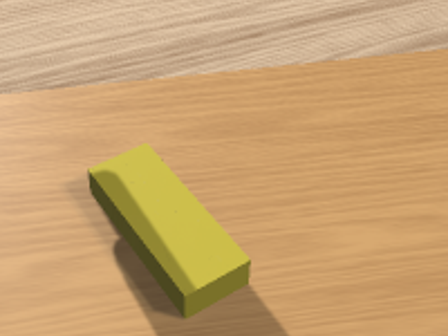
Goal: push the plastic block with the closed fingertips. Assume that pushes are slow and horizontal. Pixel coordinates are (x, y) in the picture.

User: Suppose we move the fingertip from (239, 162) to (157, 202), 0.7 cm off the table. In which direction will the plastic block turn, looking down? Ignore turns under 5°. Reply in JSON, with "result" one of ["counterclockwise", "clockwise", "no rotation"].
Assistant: {"result": "counterclockwise"}
